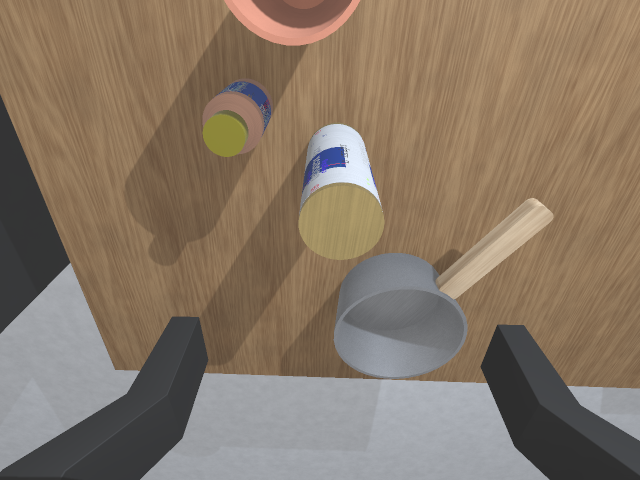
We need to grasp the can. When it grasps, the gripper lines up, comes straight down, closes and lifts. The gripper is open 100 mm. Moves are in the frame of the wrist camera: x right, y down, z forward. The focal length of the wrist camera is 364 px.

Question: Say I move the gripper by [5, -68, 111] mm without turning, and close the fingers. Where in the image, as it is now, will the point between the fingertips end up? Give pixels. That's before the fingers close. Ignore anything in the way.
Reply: [341, 192]

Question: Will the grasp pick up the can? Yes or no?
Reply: Yes

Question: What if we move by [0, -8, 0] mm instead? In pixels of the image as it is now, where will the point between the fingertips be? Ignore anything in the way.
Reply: [346, 321]

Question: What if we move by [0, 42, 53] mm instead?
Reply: [338, 397]
